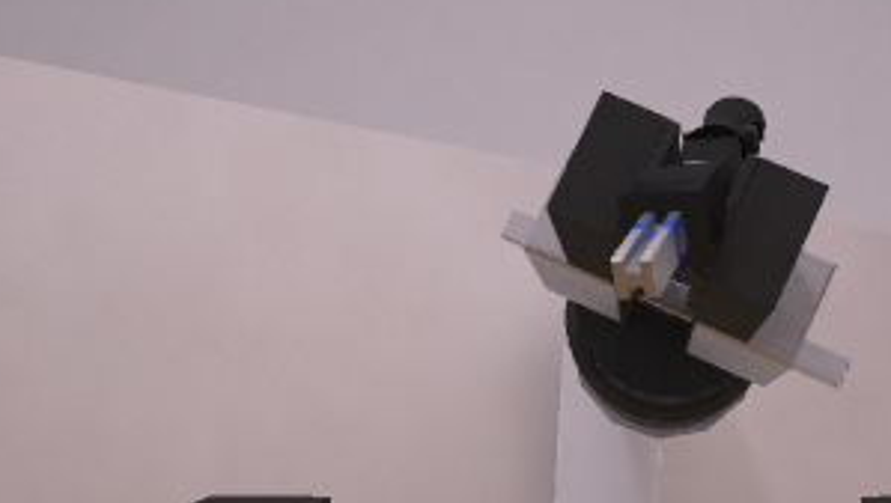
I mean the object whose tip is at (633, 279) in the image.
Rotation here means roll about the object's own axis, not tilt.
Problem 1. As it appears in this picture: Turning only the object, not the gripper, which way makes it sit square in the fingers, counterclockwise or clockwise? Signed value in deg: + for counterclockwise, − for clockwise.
-29
